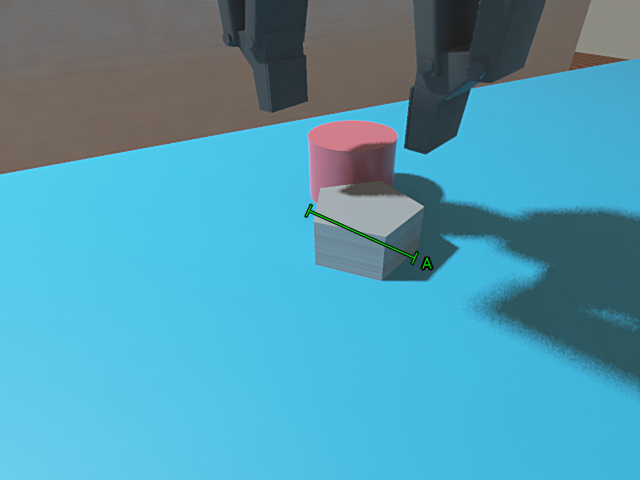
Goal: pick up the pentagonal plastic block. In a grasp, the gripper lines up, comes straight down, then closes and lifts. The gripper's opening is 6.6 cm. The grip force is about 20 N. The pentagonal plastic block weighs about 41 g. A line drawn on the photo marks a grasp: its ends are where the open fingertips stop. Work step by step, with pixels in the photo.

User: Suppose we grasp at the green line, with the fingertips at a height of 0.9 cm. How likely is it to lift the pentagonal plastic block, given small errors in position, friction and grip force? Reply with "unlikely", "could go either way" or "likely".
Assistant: Open fingertips: (308, 210) and (414, 258)
Way in: clear.
The fingers overlap it by 1.6 cm from their tips.
Width at the pads: 5.0 cm
Once gripped, the pads press on it head-on.
Weight: about 41 g
Center of mass: (363, 226), 0.3 cm horizontally from the middle of where it's gripped
The pads can hold that.
Answer: likely
